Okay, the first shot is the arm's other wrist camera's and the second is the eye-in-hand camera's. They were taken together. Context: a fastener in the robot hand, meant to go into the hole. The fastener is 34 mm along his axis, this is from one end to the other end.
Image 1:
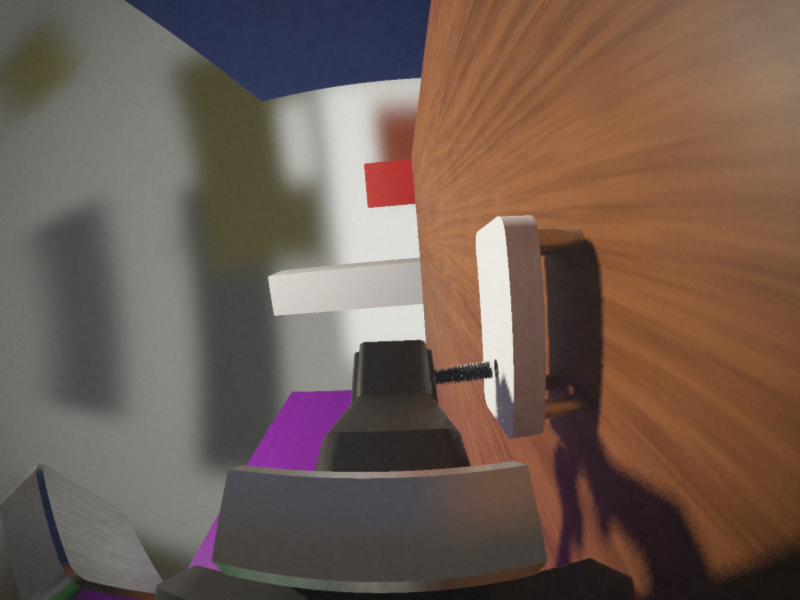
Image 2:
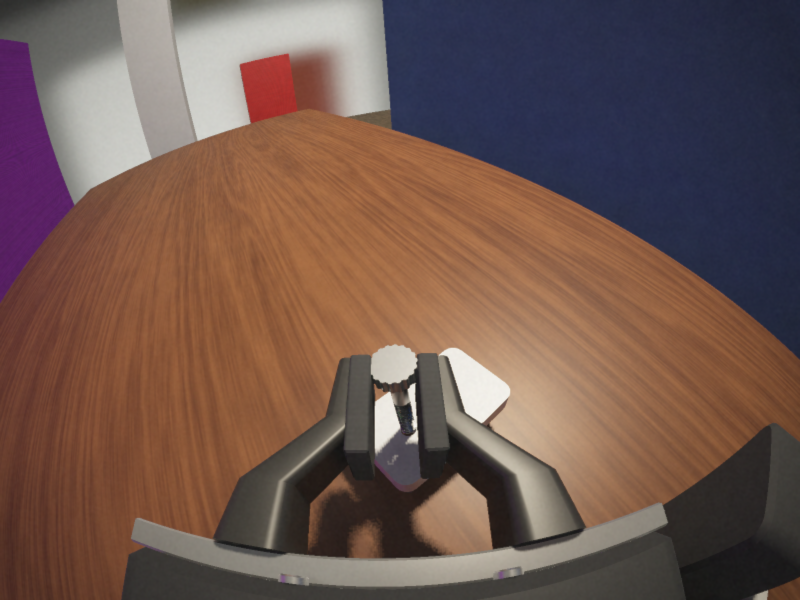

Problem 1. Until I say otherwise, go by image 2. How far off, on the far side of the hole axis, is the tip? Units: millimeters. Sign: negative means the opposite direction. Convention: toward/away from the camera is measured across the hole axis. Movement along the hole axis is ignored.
0
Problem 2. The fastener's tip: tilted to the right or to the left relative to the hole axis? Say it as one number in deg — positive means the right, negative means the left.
4.1
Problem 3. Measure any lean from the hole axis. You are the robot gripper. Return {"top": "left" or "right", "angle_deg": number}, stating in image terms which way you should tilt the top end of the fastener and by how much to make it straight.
{"top": "right", "angle_deg": 4.1}
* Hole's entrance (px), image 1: (496, 368)
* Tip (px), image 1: (491, 369)
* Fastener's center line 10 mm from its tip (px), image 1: (452, 374)
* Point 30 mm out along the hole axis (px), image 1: (379, 379)
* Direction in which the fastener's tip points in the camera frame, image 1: [0.99, -0.13, -0.08]
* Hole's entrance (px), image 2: (408, 429)
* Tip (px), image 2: (408, 427)
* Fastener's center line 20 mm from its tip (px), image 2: (399, 393)
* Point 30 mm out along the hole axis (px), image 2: (403, 375)
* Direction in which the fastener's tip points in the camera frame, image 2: [0.13, 0.75, 0.65]
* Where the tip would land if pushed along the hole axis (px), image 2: (408, 429)
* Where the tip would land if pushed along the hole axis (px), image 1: (496, 368)
